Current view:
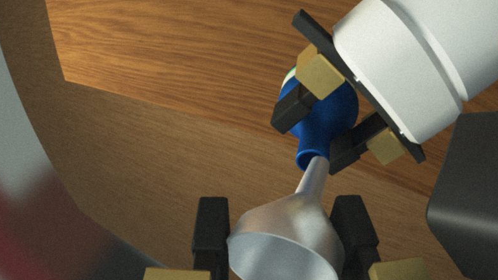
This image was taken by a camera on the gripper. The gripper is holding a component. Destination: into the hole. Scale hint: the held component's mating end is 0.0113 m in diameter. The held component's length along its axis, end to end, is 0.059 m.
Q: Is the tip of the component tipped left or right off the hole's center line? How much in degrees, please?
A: right, 8 deg
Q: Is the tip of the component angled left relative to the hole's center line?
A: no
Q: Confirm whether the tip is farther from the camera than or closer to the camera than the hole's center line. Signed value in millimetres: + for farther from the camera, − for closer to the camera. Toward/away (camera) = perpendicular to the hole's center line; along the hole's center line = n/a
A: -3.3
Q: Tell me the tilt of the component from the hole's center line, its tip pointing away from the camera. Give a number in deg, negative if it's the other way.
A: 9
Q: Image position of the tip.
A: x=320, y=164
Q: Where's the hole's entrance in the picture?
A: x=312, y=162
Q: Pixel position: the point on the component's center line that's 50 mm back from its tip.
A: x=287, y=250
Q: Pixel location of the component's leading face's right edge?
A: x=329, y=166
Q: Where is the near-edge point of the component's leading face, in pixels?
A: x=321, y=156
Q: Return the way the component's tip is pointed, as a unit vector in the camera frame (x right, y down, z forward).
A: [0.41, -0.59, 0.70]
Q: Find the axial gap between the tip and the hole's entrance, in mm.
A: 3.7 mm
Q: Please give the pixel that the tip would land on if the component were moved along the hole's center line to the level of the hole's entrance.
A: x=320, y=158
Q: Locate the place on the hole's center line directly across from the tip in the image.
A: x=311, y=168
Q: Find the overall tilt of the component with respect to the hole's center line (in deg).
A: 12 deg
